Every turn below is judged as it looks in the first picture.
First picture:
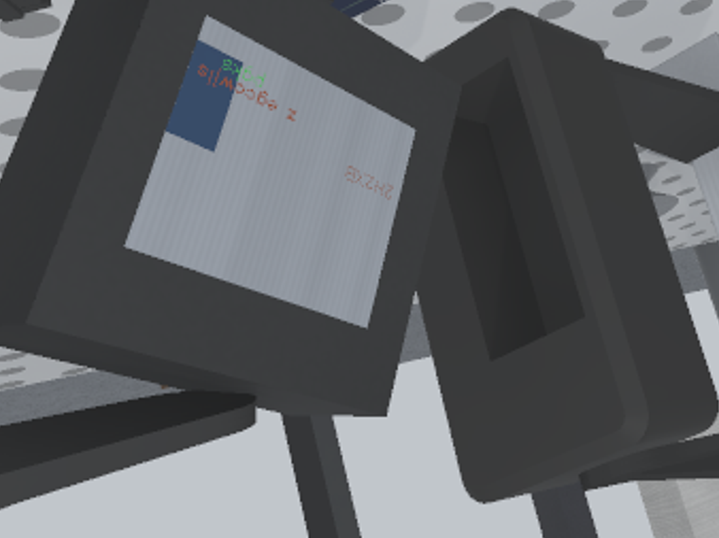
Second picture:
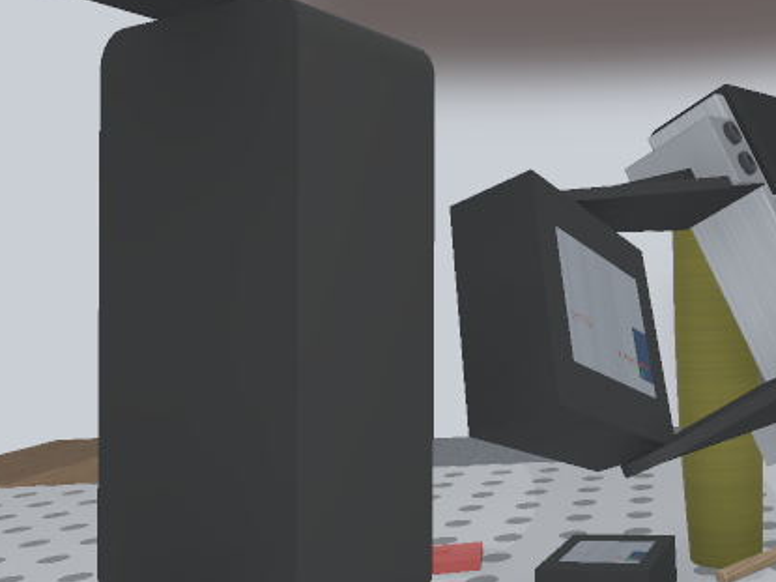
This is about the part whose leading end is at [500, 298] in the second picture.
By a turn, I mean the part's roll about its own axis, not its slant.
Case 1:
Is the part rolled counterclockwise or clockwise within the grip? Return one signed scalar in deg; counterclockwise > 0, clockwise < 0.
8
